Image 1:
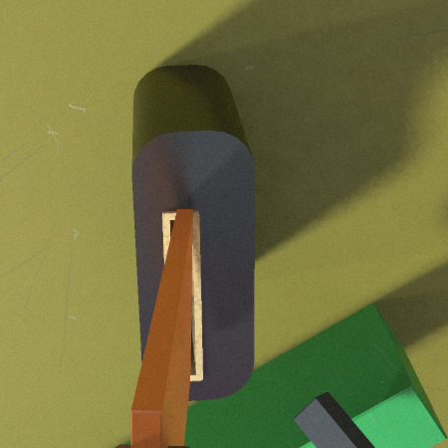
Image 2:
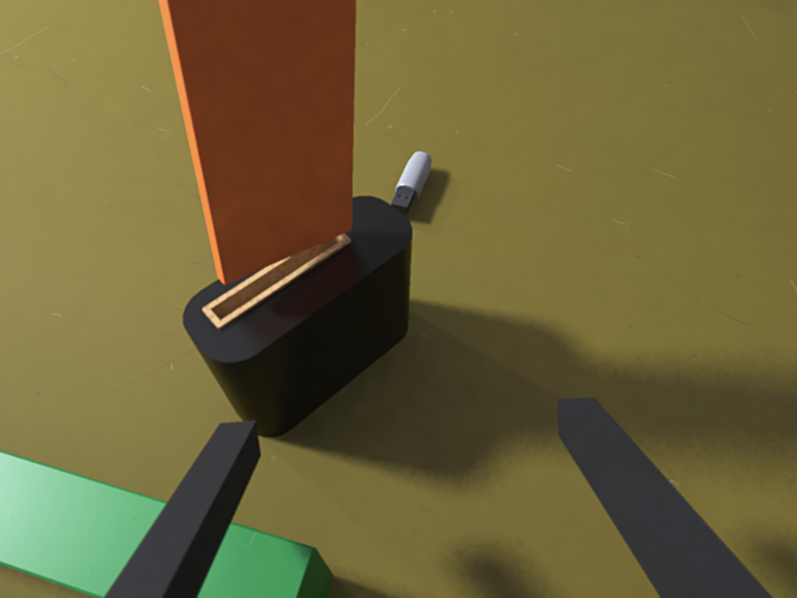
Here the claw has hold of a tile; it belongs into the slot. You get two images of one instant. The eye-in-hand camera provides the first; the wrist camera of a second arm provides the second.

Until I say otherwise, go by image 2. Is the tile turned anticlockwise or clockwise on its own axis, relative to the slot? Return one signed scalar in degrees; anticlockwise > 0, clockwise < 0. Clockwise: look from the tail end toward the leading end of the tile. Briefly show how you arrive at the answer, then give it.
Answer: Across its leading end, its midline runs from (221, 281) to (348, 227)
Matched to the slot, that would run from (223, 283) to (346, 226)
So it's rolled about 2° clockwise
Answer: -2
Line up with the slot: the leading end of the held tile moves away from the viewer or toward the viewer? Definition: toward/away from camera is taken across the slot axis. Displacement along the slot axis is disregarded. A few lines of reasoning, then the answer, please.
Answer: Image 2: leading end at (289, 252), slot at (280, 272)
Image 1: leading end at (183, 295), slot at (183, 300)
Let g be the gap along the axis, d the offset away from image 2's camera, and s the offset to the right in image 2
s ≈ 4.1 mm
In image 2 it looks 4.8 mm out along the axis: 0.64 g + 0.77 d - 0.02 s = 4.8
In image 1 it looks -1.1 mm out along the axis: 0.52 g - 0.4 d - 0.76 s = -1.1
Solving: g = 5.3 mm, d = 1.9 mm
Answer: Toward
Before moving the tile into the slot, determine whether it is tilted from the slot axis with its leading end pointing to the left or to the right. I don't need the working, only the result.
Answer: Left
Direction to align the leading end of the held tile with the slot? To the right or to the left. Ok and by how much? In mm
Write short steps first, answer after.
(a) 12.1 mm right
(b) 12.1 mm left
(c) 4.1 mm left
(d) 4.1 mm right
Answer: Leading end at (289, 252), slot at (280, 272)
Gap along the axis ≈ 5.3 mm
Pushed straight in, it lands at (292, 264)
Its miss has a component of 13.9 px to the right
Scale that way ≈ 3.38 px/mm
Offset = 13.9 / 3.38 = 4.1 mm
Answer: c
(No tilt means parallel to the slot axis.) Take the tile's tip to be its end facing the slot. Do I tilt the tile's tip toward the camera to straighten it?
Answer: No.
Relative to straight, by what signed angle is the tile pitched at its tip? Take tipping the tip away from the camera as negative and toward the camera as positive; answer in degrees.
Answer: +9°
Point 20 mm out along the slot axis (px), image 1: (187, 346)
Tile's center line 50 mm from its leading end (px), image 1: (170, 391)
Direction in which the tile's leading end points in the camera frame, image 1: [0.02, -0.20, 0.98]
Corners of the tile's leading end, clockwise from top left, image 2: (218, 278), (344, 224), (351, 230), (224, 285)
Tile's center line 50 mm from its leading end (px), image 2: (274, 81)
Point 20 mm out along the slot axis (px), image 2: (266, 226)
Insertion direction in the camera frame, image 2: [-0.01, 0.58, 0.82]
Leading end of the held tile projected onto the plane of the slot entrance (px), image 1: (182, 284)
